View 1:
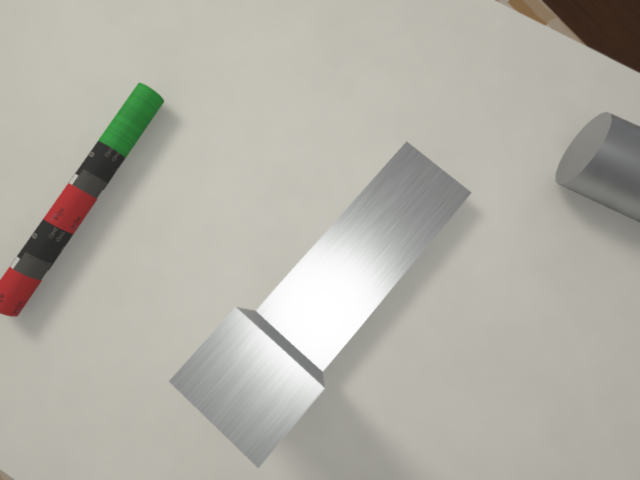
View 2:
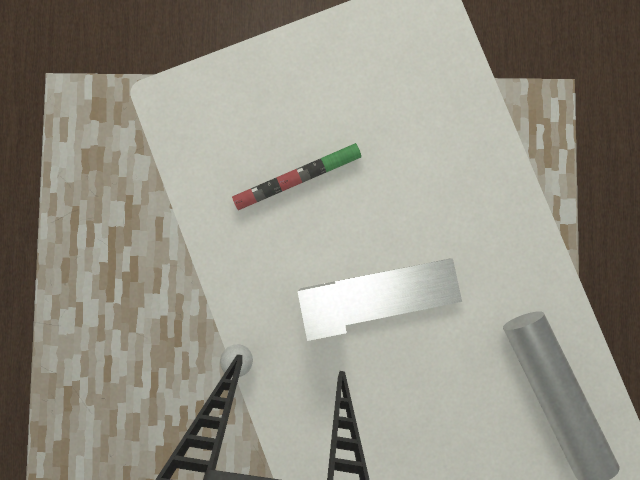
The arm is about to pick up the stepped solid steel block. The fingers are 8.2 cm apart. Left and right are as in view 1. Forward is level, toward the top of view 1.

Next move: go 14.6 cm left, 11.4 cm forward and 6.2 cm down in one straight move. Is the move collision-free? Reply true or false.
false
